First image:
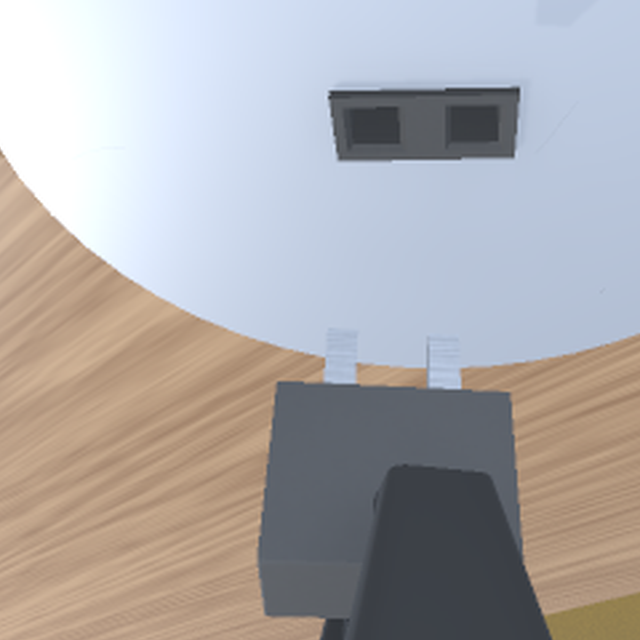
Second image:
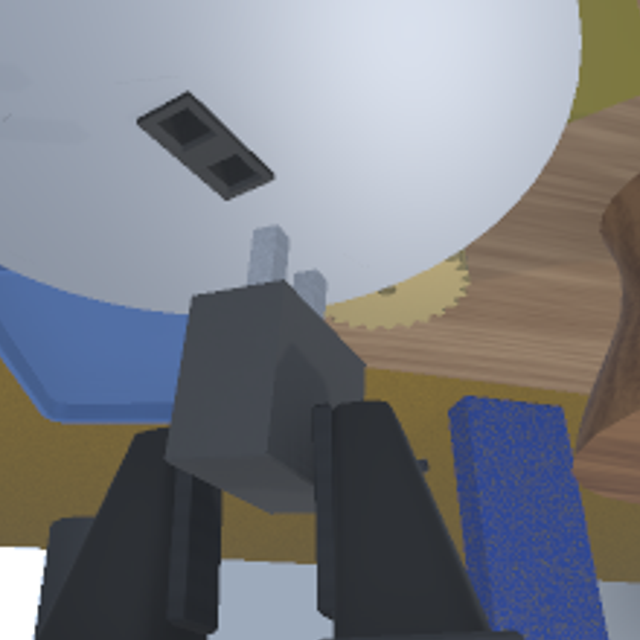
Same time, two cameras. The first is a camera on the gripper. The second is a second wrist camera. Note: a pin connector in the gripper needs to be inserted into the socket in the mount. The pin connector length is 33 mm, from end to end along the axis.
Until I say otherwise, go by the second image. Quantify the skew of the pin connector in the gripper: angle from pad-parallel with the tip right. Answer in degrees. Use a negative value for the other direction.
6.2

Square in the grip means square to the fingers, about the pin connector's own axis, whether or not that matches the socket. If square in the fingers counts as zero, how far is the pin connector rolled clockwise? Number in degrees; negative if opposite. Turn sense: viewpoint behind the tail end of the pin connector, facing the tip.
-8.7

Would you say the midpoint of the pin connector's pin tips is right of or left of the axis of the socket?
Right

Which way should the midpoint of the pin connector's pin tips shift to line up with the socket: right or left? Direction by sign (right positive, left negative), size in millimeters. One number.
-13

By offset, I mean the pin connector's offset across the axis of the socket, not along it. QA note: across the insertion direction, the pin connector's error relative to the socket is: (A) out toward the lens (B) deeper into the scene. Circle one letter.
A

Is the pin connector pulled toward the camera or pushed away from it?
pulled

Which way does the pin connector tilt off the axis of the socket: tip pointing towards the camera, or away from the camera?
Towards

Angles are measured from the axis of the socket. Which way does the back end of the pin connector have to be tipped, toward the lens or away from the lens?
Toward the lens

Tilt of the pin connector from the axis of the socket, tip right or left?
Right

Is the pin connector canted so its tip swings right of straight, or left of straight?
Right

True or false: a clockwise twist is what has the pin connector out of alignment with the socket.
True

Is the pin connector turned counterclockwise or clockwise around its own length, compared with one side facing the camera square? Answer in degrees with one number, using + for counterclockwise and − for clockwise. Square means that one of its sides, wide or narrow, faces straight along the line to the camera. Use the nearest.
29.9
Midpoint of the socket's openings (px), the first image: [425, 129]
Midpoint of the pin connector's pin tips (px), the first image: [392, 341]
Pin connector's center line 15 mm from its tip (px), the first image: [390, 445]
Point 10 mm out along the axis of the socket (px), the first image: [425, 192]
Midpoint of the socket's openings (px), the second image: [209, 153]
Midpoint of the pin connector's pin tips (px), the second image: [292, 256]
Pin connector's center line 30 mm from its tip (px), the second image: [270, 467]
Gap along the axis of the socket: 22 mm
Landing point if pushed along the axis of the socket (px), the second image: [290, 137]
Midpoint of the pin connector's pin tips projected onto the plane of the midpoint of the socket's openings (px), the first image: [395, 202]

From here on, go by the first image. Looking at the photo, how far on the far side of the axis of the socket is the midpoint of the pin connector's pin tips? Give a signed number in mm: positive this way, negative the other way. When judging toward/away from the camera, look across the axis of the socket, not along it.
13
